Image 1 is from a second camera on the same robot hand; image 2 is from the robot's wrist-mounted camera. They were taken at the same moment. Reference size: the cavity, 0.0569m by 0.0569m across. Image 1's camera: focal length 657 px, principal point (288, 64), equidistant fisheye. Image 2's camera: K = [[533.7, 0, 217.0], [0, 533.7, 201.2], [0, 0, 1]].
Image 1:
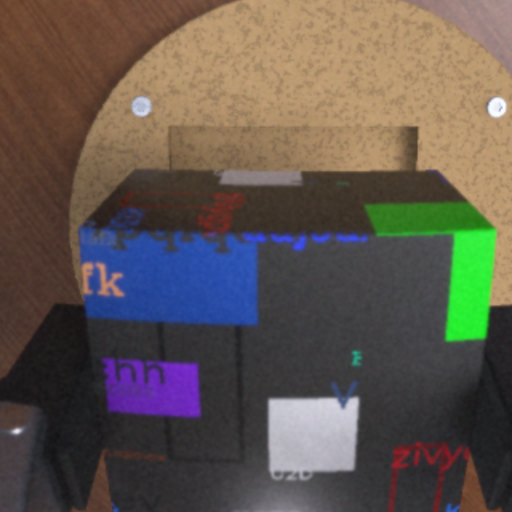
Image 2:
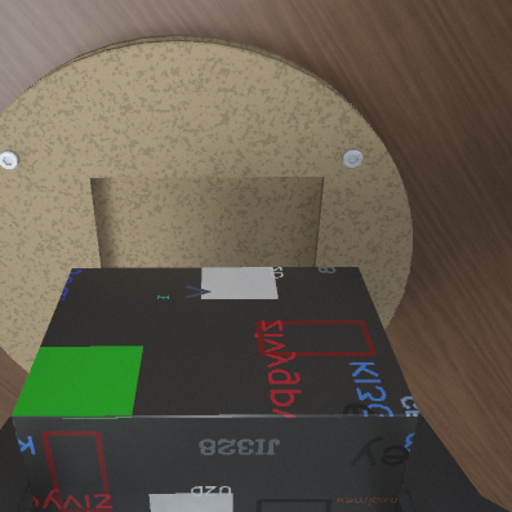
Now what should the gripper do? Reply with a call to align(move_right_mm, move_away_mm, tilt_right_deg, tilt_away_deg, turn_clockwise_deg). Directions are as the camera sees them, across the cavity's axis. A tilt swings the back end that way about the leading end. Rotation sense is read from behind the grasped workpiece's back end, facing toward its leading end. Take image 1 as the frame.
align(1.9, 0.1, 0, 0, 0)
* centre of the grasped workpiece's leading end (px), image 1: (285, 309)
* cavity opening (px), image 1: (292, 246)
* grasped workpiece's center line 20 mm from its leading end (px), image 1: (286, 364)
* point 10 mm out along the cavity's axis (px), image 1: (293, 261)
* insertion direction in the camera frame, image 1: [-0.01, -0.07, 1.00]
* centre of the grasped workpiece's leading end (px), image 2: (215, 371)
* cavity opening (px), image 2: (208, 273)
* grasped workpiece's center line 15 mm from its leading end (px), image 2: (215, 432)
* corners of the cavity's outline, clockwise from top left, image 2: (89, 177), (324, 176), (306, 353), (111, 354)
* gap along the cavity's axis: 35 mm
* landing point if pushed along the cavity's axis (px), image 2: (215, 273)
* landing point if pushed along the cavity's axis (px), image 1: (284, 245)
